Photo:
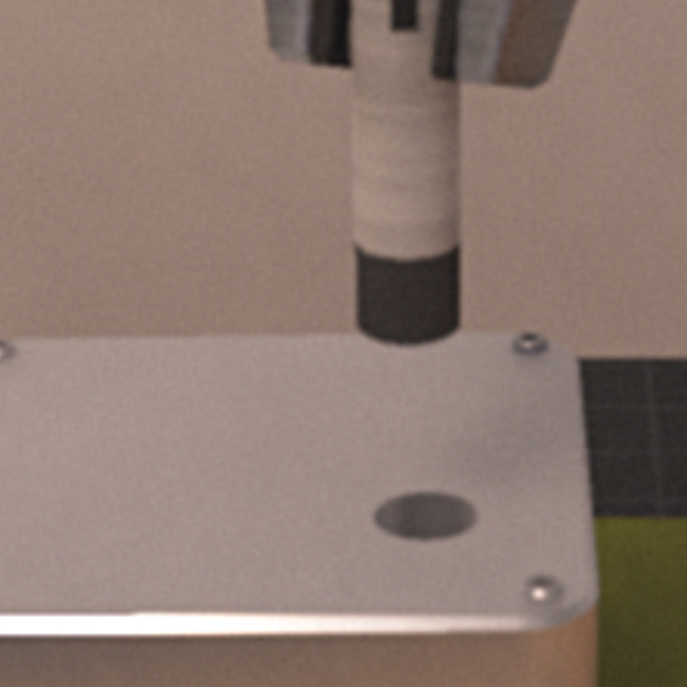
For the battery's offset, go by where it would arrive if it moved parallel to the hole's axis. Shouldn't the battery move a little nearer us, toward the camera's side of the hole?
No
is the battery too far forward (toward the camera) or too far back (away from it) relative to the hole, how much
too far forward, 2.5 mm
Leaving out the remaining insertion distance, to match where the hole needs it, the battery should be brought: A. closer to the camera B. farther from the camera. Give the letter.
B
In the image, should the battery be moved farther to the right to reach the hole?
Yes
